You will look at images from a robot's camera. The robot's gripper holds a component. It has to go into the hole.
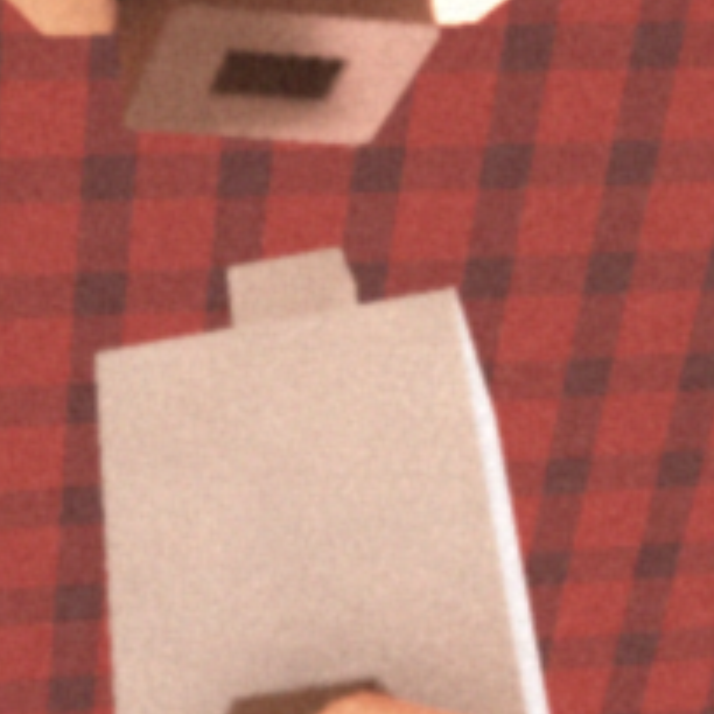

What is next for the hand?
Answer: Roll the component 28 degrees clockwise, as seen from its tail end. Then guide it straight in.
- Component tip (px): (291, 273)
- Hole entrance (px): (277, 79)
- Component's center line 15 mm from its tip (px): (328, 583)
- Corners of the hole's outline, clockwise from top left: (229, 52), (348, 61), (322, 105), (207, 97)
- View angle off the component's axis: 63 degrees
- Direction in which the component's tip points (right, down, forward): [-0.07, -0.81, 0.58]
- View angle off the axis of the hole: 59 degrees
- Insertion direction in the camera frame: [-0.07, -0.83, 0.55]
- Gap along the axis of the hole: 11 mm
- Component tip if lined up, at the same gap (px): (298, 273)
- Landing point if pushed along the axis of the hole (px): (270, 79)
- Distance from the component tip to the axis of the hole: 0 mm
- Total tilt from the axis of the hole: 2 degrees
